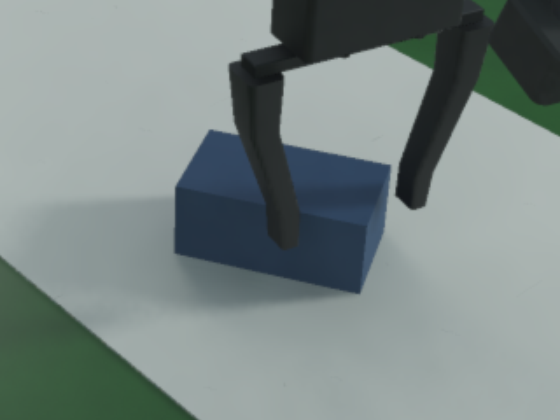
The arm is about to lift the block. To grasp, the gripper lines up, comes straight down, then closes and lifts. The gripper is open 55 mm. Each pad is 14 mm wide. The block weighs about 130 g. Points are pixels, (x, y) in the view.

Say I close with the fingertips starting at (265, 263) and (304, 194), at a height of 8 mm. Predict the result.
It's held firmly, and lifts cleanly.
